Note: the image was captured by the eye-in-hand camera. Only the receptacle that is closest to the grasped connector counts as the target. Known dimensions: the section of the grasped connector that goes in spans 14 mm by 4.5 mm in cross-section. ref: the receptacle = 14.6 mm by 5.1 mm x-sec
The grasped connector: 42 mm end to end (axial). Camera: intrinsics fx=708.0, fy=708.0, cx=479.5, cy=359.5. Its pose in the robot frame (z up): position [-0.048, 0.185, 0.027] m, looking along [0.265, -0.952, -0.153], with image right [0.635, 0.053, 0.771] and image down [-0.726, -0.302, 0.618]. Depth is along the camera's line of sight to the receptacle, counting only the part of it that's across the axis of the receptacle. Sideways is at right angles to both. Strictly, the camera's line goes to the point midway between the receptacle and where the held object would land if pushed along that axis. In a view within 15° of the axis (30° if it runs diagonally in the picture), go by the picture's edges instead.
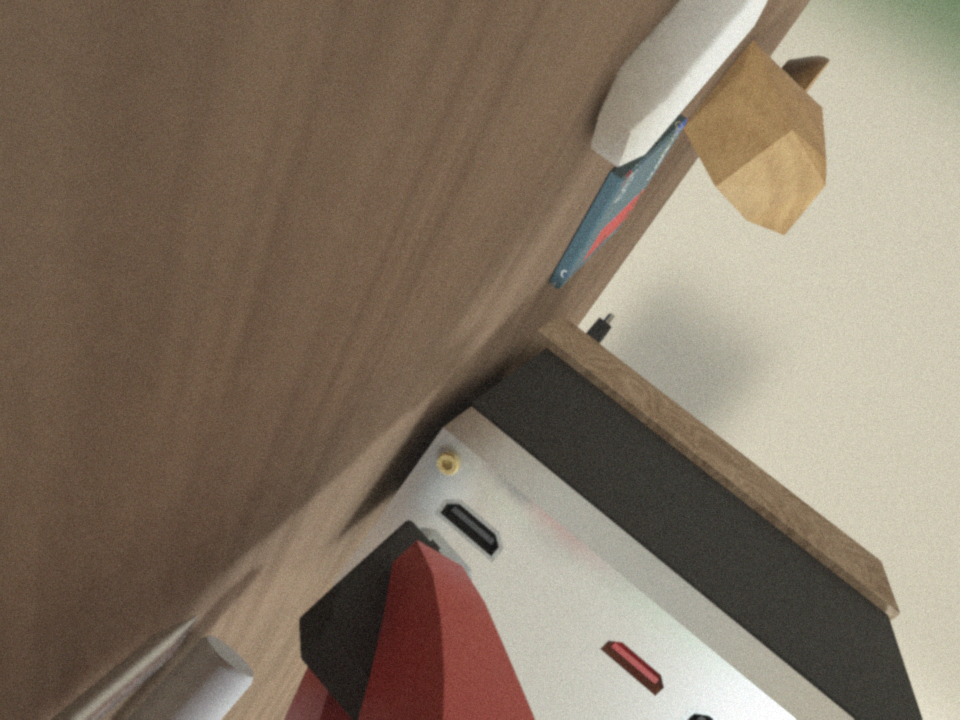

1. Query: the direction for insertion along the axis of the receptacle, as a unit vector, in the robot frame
[0.61, -0.79, 0.00]

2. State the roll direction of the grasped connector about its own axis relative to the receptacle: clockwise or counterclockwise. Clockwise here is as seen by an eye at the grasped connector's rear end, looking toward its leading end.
clockwise

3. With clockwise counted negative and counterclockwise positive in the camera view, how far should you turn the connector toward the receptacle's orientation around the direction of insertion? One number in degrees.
+9.0°

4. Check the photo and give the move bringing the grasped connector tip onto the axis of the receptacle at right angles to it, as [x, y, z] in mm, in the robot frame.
[-3.3, -2.6, 0.0]

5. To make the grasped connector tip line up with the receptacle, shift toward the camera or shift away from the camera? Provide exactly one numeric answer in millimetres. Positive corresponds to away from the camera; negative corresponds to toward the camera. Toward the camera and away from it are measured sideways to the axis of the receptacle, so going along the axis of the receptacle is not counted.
4.1

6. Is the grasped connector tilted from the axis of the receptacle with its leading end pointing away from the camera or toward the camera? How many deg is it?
away, 6.4°

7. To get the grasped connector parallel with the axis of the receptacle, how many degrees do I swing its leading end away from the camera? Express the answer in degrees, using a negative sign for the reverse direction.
-6.4

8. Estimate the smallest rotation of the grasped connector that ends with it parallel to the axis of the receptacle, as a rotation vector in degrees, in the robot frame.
[0, 0, 6]

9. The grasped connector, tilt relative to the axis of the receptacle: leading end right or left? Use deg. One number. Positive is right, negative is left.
-0.3
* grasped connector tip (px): (446, 555)
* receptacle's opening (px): (471, 526)
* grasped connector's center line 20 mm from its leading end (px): (405, 604)
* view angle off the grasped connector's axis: 29.7°
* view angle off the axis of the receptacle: 33.1°
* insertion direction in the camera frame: [0.35, -0.21, 0.91]
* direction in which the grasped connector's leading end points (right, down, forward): [0.28, -0.13, 0.95]
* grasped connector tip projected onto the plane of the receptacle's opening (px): (481, 513)
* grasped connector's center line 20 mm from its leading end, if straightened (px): (397, 612)
